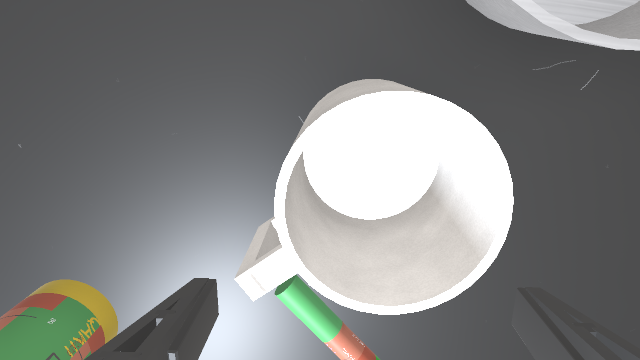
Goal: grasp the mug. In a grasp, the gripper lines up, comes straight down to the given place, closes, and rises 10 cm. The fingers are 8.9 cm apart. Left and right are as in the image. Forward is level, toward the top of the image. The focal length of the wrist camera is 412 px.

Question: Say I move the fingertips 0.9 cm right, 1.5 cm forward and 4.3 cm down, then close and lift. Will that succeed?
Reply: Yes

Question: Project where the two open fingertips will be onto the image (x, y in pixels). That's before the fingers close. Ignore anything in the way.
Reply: [267, 204] and [496, 209]
